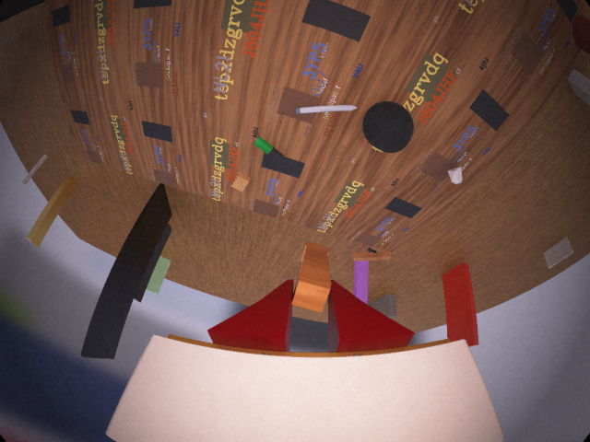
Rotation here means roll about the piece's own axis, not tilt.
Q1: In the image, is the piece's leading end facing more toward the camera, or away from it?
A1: away
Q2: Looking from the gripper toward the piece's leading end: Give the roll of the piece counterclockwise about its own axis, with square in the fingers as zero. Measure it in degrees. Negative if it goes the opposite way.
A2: -15
